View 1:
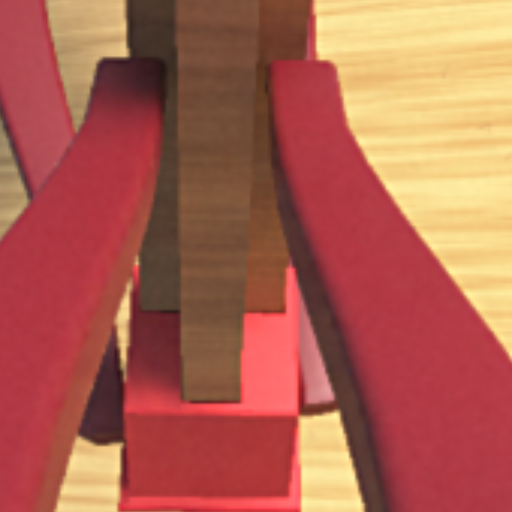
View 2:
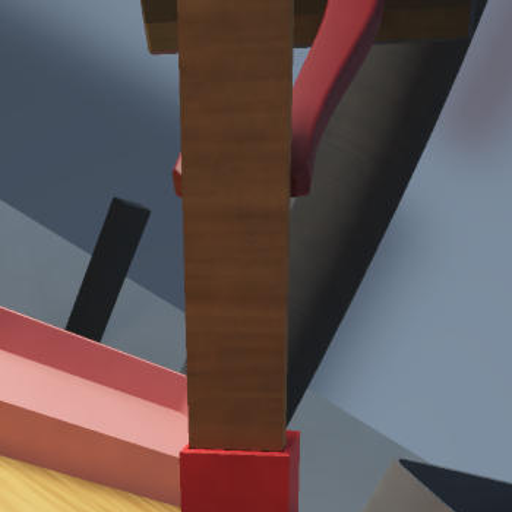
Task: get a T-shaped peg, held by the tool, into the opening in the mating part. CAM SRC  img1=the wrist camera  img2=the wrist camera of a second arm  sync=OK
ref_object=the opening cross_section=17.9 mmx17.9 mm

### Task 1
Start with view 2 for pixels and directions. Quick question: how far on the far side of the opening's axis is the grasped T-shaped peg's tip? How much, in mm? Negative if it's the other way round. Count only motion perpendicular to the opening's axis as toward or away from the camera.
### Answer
0.0
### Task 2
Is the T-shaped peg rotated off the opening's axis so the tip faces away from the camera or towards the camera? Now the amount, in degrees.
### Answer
0 degrees
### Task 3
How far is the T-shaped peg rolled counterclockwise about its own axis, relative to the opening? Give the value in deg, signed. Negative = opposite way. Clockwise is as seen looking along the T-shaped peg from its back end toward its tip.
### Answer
0
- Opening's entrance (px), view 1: (212, 336)
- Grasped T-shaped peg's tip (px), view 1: (212, 335)
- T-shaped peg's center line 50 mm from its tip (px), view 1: (216, 68)
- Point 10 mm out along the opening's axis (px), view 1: (213, 292)
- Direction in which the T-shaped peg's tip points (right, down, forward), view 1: [-0.01, 0.62, 0.78]
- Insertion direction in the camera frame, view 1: [-0.01, 0.62, 0.78]
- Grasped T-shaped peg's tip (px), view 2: (242, 438)
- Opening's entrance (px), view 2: (242, 439)
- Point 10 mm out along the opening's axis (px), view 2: (242, 388)
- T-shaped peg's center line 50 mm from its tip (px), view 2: (242, 152)
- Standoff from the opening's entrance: 0.2 mm
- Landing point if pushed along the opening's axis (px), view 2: (242, 439)
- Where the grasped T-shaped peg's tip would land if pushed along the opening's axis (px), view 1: (212, 336)
